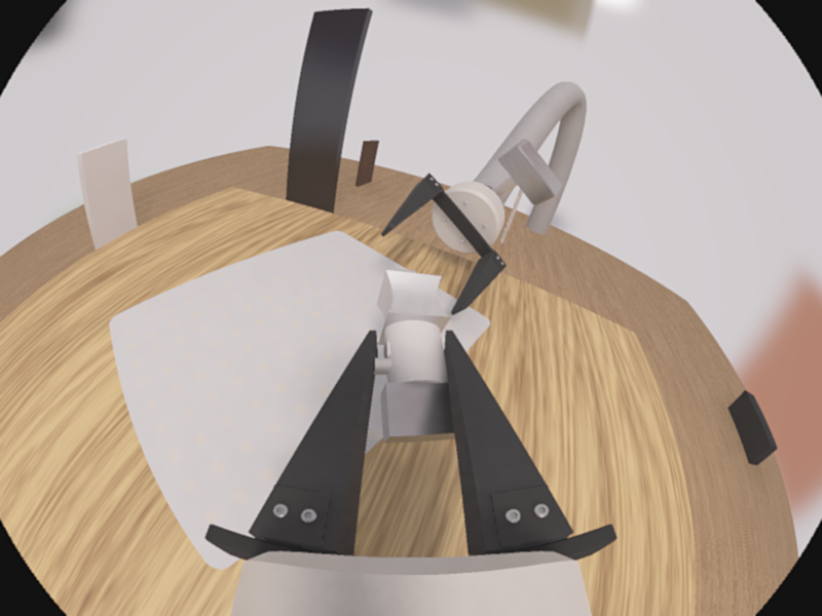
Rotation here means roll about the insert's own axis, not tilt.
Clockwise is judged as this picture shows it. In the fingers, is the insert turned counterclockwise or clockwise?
clockwise

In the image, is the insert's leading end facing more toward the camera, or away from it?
away
